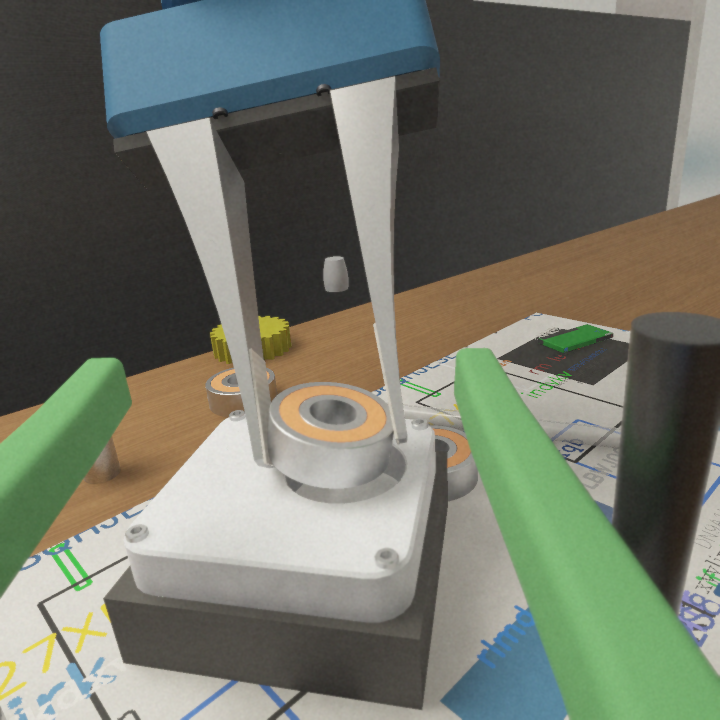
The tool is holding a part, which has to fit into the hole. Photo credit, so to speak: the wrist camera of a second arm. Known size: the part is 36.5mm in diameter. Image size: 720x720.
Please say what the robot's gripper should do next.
Swing the part's upper end 10.6° left and 4.1° away from the camera, pivoting on its bottom. Move the part 4.4 mm right and 1.7 mm away from the camera. Then push it straight in.
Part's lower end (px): (328, 449)
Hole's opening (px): (345, 465)
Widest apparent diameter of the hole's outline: 121 px
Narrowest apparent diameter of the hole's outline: 66 px
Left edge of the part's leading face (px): (267, 446)
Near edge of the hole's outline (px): (349, 501)
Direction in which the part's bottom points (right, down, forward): [-0.12, 0.89, 0.43]
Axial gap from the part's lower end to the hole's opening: 7.3 mm
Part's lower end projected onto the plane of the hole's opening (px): (330, 470)
